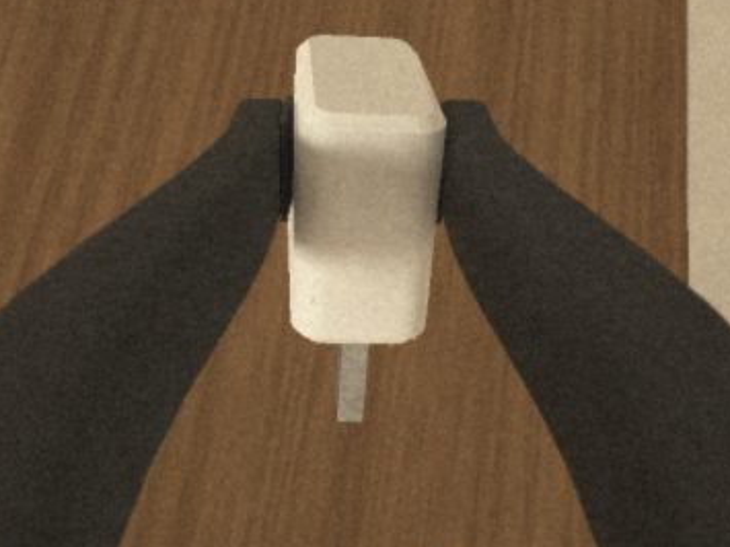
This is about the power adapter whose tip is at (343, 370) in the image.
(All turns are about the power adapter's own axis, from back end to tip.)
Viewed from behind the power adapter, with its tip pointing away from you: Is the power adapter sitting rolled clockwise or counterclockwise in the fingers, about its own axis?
Counterclockwise

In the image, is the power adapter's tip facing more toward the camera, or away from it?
Away

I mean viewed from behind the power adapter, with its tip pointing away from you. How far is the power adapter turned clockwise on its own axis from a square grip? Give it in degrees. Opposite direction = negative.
-5
